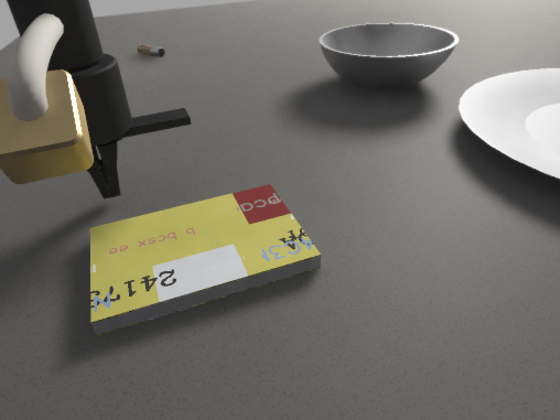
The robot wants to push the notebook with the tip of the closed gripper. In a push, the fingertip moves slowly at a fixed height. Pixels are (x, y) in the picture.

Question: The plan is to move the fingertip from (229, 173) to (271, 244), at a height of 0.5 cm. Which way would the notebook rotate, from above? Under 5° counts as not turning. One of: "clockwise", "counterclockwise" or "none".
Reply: clockwise
